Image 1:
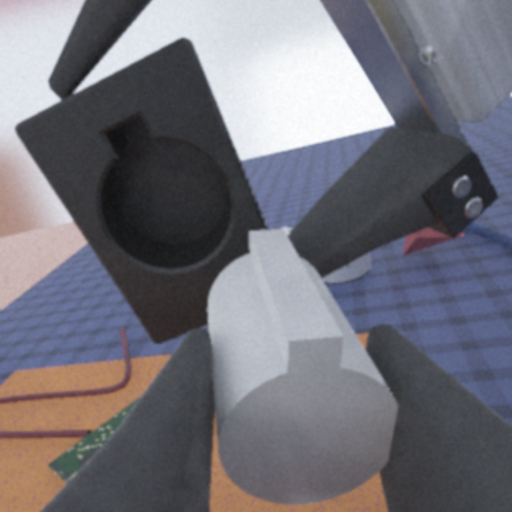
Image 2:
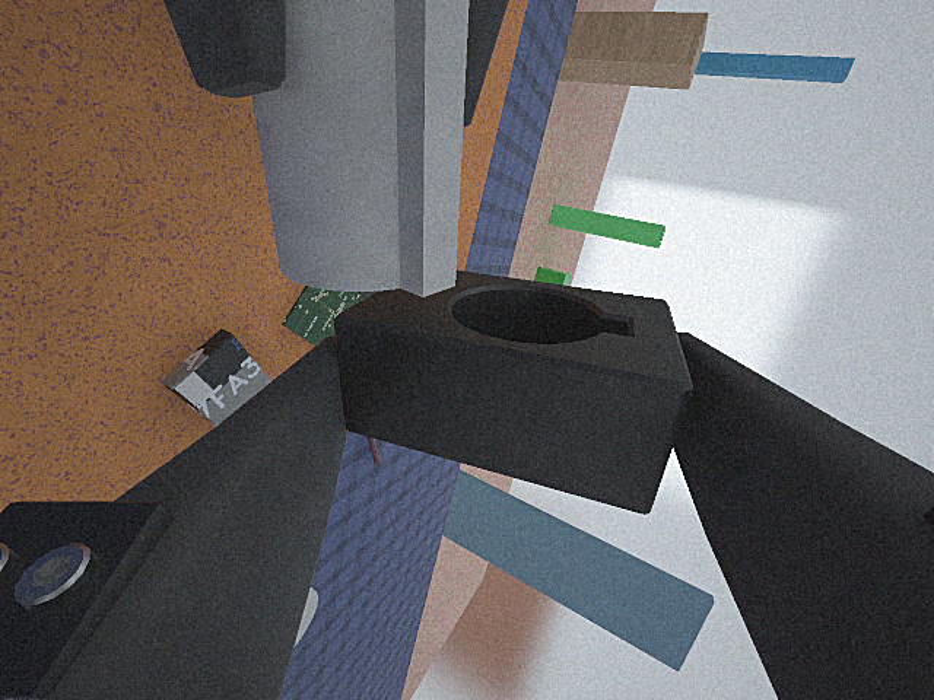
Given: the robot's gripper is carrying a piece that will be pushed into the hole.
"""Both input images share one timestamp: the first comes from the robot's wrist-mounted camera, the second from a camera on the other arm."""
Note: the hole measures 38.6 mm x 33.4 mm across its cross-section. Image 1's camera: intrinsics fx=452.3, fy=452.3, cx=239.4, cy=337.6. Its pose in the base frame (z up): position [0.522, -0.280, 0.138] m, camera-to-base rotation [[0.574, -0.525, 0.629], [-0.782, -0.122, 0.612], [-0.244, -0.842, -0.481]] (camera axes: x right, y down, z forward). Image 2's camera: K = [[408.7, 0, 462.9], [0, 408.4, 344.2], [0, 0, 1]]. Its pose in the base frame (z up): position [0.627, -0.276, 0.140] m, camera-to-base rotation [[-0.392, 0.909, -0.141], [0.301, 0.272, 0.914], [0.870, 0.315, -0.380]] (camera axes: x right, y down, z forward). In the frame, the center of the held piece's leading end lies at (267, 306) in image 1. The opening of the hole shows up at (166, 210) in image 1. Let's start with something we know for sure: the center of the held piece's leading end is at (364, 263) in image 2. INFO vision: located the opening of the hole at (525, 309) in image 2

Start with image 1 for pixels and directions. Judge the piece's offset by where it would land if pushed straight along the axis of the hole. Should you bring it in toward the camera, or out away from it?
In toward the camera
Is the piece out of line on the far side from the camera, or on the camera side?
On the far side from the camera, 25.1 mm.
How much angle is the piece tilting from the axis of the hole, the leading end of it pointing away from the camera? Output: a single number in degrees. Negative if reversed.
2
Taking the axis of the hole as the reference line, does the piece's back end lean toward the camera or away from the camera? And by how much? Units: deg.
toward, 2°
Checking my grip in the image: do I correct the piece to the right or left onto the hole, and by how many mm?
Left, 24.4 mm
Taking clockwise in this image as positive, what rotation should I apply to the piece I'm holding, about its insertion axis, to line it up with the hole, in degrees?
-21°
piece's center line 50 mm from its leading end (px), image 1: (308, 435)
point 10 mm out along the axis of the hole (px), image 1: (164, 223)
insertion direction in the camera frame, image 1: [-0.07, -0.55, 0.83]
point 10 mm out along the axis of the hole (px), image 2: (531, 265)
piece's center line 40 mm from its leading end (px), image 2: (349, 19)
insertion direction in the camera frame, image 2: [-0.04, 0.90, 0.44]
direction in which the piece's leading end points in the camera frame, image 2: [-0.05, 0.88, 0.48]
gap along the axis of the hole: 9.7 mm
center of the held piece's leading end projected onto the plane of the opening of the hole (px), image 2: (367, 307)
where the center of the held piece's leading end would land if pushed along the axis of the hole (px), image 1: (263, 290)
